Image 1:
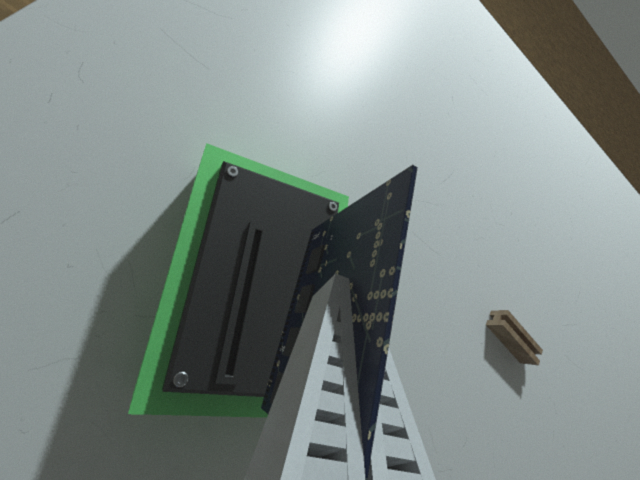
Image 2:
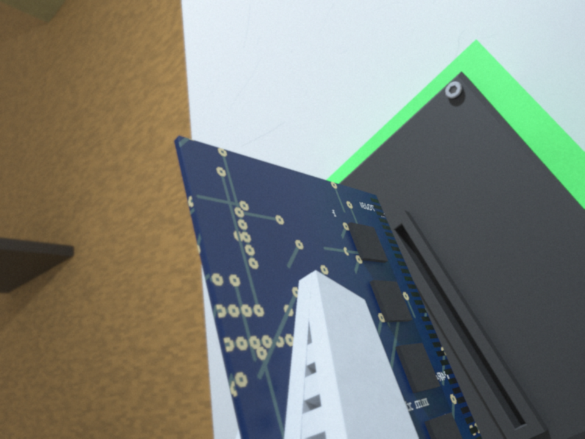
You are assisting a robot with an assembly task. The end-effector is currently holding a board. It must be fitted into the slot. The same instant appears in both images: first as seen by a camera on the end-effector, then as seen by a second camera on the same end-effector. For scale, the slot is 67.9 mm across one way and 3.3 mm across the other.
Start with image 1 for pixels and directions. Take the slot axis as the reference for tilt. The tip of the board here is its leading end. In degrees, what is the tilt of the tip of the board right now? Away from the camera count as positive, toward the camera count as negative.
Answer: +2°
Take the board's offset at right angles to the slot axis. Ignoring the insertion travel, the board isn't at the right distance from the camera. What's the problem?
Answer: It's too far from the camera.
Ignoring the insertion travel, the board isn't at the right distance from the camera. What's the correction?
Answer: Bring it closer to the camera.
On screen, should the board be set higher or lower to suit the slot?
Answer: higher
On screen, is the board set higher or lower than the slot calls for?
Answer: lower
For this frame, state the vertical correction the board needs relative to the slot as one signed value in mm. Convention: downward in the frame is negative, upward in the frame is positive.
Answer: +7.6 mm
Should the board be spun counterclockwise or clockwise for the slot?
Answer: Counterclockwise
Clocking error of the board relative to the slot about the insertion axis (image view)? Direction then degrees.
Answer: CW 7 deg
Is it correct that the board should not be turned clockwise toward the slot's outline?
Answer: Yes
